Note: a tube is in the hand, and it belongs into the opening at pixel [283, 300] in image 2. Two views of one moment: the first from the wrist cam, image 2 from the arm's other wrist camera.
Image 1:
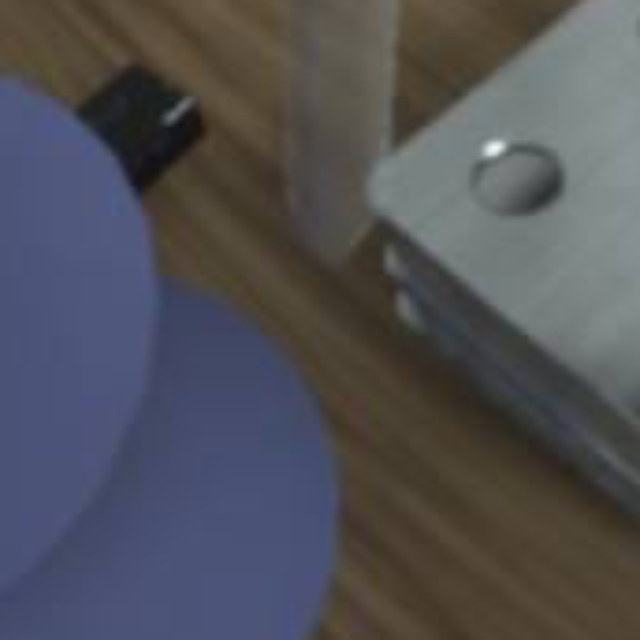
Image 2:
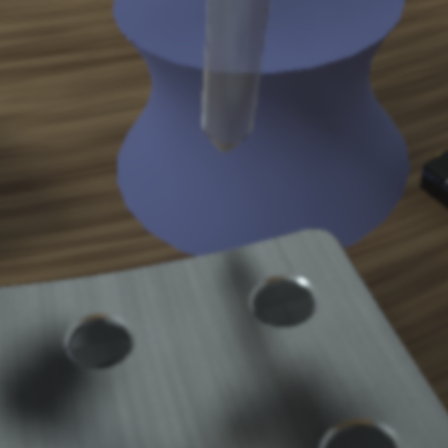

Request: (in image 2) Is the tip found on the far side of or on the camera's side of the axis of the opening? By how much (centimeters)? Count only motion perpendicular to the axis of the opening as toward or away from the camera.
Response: 2.6 cm to the far side
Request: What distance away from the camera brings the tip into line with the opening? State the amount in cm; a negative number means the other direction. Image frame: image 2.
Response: -2.6
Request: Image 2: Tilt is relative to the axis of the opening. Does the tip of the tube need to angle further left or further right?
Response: Further right
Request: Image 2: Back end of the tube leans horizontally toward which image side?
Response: Right
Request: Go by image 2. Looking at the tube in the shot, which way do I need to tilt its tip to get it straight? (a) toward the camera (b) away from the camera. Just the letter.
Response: a
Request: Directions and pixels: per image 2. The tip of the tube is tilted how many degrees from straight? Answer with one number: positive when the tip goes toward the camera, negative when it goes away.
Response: -15°
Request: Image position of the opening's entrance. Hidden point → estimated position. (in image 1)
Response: (518, 176)
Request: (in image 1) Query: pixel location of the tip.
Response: (334, 255)
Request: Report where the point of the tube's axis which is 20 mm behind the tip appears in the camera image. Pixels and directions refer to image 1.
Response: (339, 108)
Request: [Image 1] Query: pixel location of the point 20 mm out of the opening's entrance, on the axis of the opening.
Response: (508, 74)
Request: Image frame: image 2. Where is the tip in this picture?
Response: (224, 148)
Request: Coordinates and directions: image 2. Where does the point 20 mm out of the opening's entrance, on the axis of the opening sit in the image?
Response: (284, 231)
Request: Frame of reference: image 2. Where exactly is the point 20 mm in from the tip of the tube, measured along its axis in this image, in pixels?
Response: (231, 83)
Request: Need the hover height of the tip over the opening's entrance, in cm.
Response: 1.6
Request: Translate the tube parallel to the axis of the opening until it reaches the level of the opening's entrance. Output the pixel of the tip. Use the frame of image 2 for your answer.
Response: (229, 204)
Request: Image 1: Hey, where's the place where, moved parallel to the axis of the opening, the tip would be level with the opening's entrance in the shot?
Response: (360, 323)
